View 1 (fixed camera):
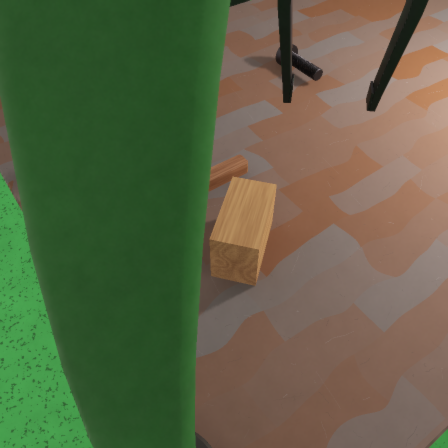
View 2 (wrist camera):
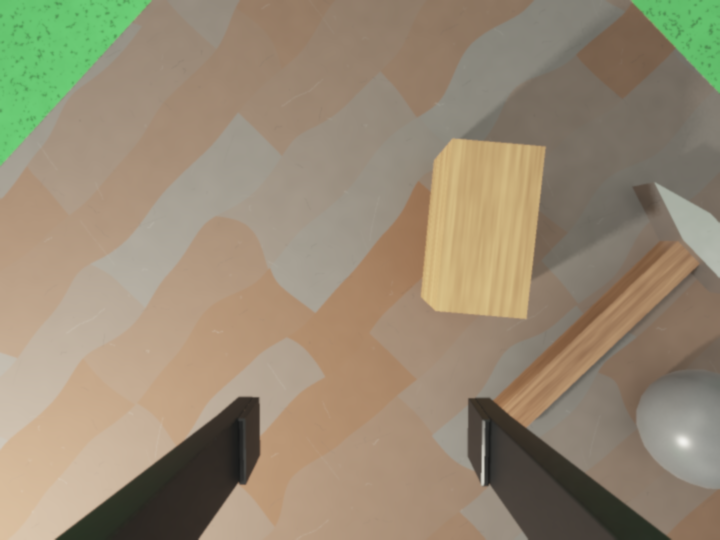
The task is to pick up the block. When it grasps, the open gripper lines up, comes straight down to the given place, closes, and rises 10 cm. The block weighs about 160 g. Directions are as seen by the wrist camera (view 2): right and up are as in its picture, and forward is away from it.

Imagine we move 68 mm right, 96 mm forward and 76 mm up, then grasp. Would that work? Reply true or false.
true

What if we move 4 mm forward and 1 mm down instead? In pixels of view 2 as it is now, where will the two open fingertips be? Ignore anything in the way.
(263, 423) and (464, 424)

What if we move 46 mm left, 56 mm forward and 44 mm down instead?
(186, 480) and (336, 480)
